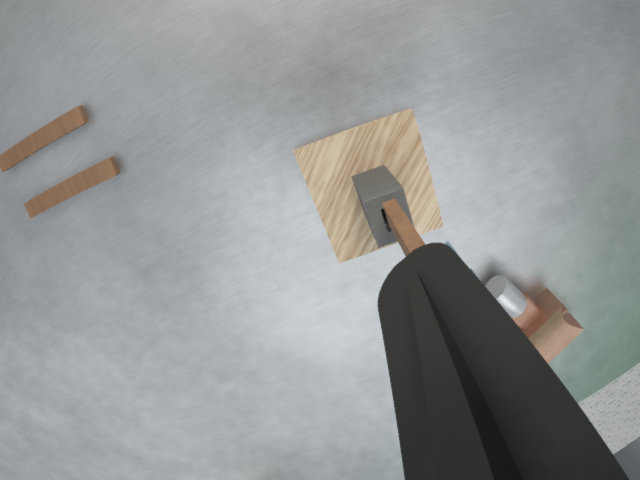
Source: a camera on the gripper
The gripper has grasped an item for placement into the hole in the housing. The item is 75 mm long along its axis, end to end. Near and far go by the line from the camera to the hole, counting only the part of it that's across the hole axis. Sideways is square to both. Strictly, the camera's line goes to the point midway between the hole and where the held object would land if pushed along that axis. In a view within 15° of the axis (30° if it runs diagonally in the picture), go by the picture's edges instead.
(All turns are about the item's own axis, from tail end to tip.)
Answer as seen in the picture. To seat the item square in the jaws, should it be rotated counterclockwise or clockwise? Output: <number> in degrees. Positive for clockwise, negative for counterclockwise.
-24.1
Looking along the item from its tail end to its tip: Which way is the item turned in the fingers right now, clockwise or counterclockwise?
Clockwise
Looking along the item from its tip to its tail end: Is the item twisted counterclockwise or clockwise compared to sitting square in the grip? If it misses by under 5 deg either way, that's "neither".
Counterclockwise
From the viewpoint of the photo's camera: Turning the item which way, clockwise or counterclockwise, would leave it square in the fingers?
Counterclockwise
